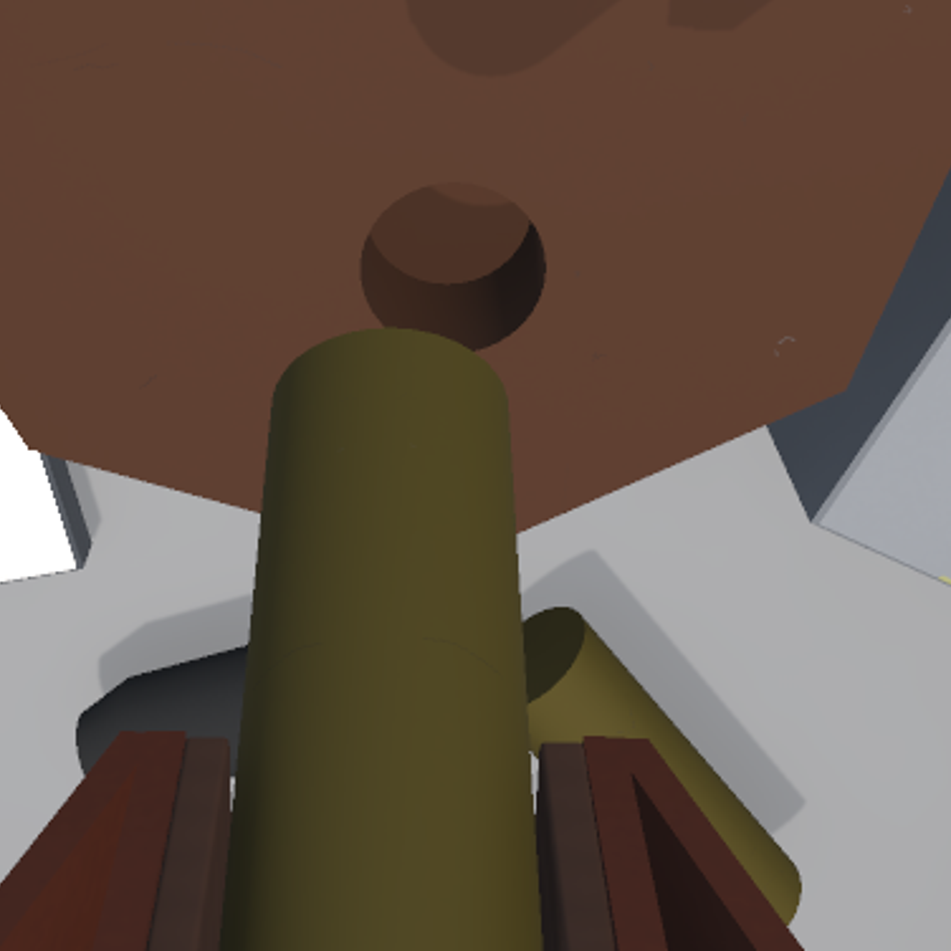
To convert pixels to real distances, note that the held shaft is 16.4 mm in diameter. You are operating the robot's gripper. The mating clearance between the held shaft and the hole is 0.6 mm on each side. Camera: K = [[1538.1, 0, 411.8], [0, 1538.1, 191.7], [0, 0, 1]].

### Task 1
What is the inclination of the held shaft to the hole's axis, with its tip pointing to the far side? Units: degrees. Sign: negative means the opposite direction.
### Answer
-19.4

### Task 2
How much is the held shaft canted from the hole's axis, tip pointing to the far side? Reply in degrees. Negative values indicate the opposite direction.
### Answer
-19.4

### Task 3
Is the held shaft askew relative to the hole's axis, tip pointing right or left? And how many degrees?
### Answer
right, 1.0°

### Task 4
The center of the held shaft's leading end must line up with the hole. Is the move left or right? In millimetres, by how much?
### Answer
right, 5.4 mm

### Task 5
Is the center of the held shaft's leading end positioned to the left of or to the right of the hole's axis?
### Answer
left

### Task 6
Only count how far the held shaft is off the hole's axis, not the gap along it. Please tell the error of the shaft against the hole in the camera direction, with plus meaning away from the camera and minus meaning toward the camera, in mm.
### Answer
-6.5 mm
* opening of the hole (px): [453, 269]
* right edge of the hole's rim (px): [545, 266]
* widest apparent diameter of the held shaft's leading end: 237 px
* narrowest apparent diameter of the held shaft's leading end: 161 px
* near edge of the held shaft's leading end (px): [384, 328]
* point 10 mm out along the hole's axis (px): [456, 313]
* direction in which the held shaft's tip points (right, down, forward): [0.00, -0.64, 0.77]
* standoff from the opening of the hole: 40.0 mm
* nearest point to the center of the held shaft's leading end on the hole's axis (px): [470, 492]
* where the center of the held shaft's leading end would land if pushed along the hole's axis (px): [393, 207]
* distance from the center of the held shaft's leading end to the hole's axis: 8.5 mm
